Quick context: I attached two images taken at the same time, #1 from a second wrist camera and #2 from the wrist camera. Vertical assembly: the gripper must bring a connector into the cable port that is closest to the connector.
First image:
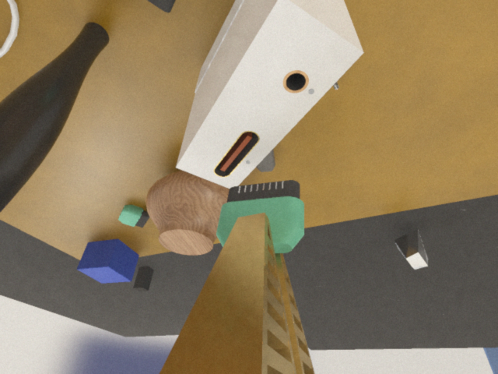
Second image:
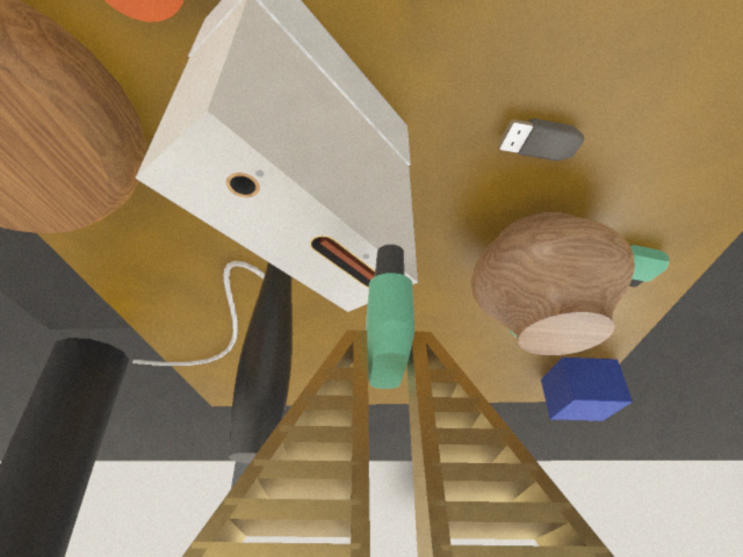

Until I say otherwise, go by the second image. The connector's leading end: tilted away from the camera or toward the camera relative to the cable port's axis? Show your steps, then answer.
If it were straight, the connector would be seen about 54° from end-on
It's seen about 58° from end-on
Its rear end leans 58 - 54 = 4° away from the camera, so its leading end points toward the camera
=> toward
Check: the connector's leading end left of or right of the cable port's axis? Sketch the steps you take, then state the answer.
Leading end at (386, 275), cable port at (349, 263)
Gap along the axis ≈ 11.4 mm
Pushed straight in, it lands at (385, 244)
Its miss has a component of 36.0 px right
Scale that way ≈ 3.27 px/mm
Offset = 36.0 / 3.27 = 11.0 mm
=> right
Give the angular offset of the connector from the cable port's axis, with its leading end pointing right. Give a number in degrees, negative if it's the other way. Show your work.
Leading end at (386, 275)
20 mm back along its center line: (387, 341)
If it were straight, that would be at (388, 339)
The difference has a component of 0.9 px left
At about 3.89 px/mm, that's 0.9 / 3.89 = 0.2 mm
Its rear end leans asin(0.2 / 20) = 1° that way, so its leading end points right
=> 1
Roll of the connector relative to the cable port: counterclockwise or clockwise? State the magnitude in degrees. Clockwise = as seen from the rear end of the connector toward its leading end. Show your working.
Across its leading end, its midline runs from (374, 275) to (399, 276)
Matched to the cable port, that would run from (377, 279) to (396, 271)
So it's rolled about 41° clockwise
=> clockwise, 41°
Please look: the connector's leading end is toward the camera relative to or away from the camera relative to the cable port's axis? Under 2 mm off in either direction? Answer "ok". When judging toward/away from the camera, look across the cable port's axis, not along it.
toward
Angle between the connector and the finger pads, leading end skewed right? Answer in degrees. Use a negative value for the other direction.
1
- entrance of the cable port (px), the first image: (235, 156)
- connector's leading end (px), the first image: (263, 187)
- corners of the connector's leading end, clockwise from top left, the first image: (227, 186), (297, 178), (300, 189), (233, 196)
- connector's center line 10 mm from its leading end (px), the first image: (261, 207)
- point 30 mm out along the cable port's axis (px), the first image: (229, 214)
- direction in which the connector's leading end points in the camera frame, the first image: [0.13, -0.79, 0.60]
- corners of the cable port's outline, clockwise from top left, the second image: (306, 243), (324, 233), (388, 281), (370, 289)
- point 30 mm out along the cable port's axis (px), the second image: (346, 350)
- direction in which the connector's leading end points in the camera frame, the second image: [0.03, -0.85, 0.52]
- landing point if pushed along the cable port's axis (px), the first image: (263, 167)
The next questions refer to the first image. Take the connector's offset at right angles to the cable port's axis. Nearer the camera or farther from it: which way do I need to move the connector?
Nearer the camera.
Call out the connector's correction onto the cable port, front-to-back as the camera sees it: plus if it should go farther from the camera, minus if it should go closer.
-6.6 mm
